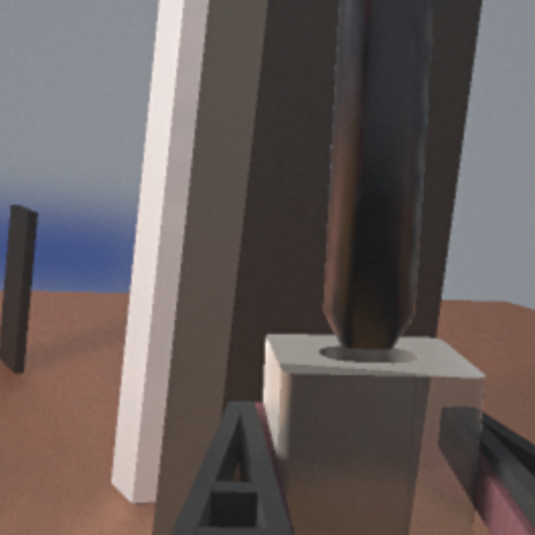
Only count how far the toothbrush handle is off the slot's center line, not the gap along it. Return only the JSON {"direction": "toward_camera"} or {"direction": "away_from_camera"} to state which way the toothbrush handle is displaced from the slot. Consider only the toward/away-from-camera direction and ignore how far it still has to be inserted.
{"direction": "toward_camera"}
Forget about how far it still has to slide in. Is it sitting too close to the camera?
Yes
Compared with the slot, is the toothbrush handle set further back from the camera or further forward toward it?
Further forward
